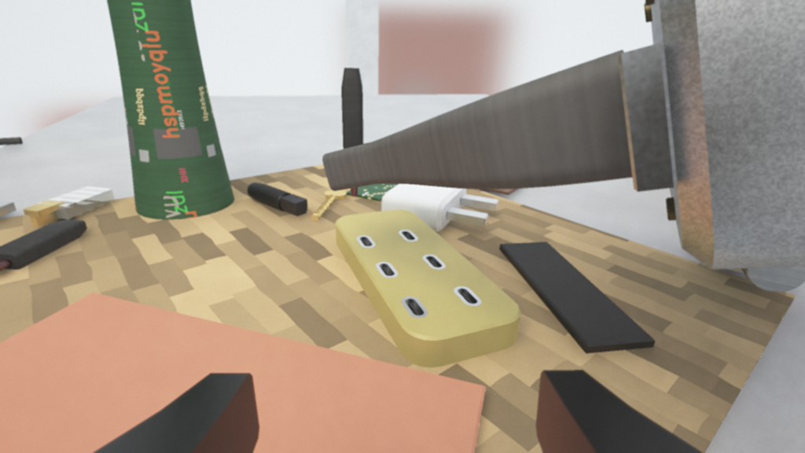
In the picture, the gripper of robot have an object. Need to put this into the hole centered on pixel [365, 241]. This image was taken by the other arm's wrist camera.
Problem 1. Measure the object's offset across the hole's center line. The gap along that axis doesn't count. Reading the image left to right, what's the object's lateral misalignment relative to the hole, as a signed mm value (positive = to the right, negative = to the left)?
-3.9 mm

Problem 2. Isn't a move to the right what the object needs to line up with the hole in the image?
Yes

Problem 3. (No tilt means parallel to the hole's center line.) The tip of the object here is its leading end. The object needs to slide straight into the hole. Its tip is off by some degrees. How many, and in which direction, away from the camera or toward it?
3 degrees, toward the camera.

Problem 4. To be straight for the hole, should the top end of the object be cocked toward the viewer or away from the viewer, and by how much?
Toward the viewer, 3°

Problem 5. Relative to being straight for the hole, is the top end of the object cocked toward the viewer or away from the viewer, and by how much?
Away from the viewer, 3°

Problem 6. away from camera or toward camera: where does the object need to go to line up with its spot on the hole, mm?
away from camera, 5.5 mm

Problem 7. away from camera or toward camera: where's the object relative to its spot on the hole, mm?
toward camera, 5.5 mm
